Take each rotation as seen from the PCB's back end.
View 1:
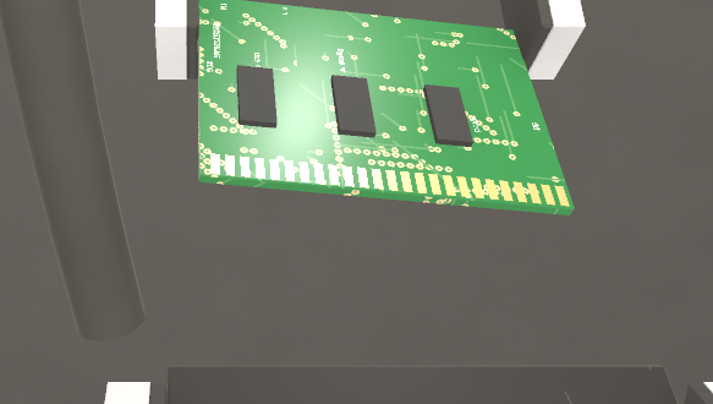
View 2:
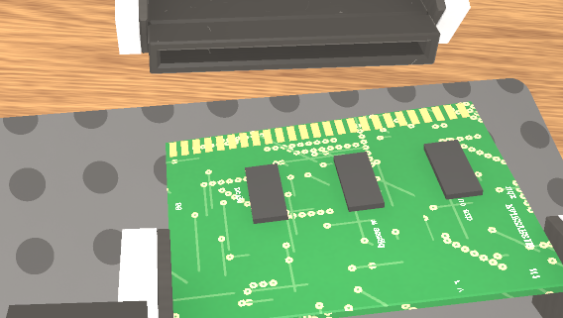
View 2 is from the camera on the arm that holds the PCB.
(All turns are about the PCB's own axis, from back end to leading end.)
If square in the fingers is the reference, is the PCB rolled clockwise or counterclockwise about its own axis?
Counterclockwise
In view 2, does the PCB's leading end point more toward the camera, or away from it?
Away
